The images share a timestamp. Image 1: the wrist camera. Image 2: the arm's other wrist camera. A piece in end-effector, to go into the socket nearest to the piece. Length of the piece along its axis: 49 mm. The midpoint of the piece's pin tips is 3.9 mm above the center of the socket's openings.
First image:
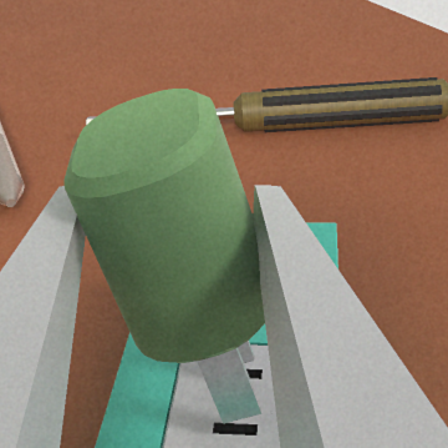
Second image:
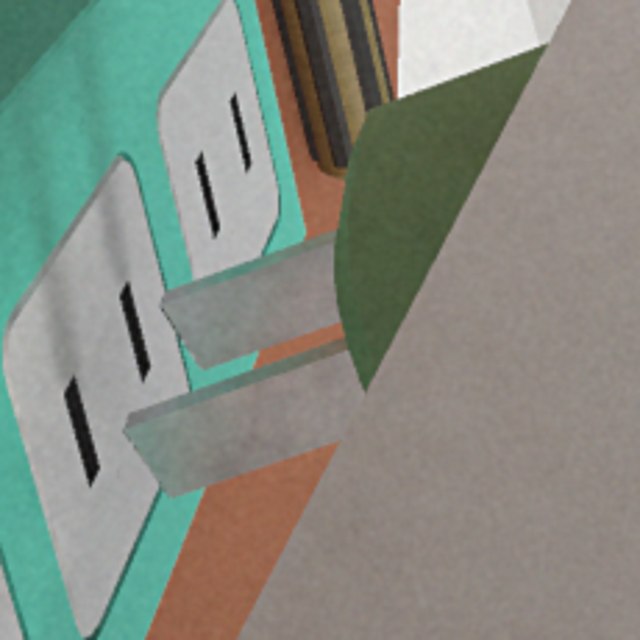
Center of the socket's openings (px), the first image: (238, 400)
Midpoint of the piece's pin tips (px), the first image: (240, 389)
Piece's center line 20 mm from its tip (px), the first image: (201, 293)
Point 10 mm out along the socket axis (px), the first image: (234, 354)
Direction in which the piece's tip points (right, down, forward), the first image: [0.33, 0.86, 0.40]
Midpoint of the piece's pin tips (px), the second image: (162, 392)
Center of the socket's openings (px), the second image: (110, 379)
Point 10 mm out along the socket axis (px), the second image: (254, 361)
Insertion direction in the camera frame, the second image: [-0.99, 0.13, 0.05]
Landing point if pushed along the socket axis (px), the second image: (105, 399)
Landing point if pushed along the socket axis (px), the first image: (241, 407)
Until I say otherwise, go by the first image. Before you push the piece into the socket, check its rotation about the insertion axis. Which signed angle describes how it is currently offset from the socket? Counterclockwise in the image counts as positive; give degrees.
+9°
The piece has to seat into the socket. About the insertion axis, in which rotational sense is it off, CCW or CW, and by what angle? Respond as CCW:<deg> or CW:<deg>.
CCW:9
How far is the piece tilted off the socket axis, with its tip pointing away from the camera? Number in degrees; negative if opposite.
-2
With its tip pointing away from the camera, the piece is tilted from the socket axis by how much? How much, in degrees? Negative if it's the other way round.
-2
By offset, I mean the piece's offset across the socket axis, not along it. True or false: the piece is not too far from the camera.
True
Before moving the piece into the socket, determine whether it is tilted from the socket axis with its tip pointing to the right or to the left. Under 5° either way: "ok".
Right
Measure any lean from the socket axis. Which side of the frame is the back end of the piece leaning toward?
Left
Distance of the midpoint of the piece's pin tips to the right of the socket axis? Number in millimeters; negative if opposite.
0.4
